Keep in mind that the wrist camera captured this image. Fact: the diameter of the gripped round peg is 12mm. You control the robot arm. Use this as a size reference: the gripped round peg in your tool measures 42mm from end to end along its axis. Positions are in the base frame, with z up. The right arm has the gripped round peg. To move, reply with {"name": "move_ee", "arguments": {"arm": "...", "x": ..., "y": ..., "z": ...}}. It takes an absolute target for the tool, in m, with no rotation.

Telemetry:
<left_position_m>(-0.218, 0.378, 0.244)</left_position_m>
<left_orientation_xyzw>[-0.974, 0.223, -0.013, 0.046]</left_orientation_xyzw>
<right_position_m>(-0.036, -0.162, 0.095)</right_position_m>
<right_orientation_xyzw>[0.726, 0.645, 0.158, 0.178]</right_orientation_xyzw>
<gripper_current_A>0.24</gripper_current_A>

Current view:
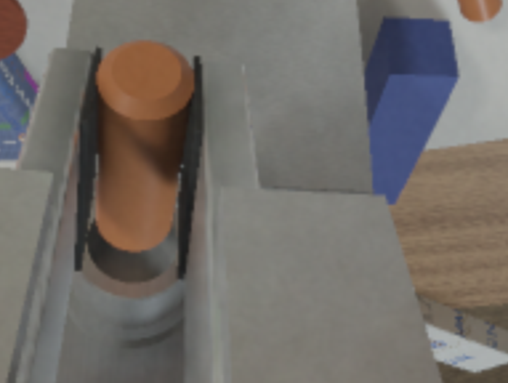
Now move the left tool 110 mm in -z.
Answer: {"name": "move_ee", "arguments": {"arm": "left", "x": -0.218, "y": 0.378, "z": 0.134}}
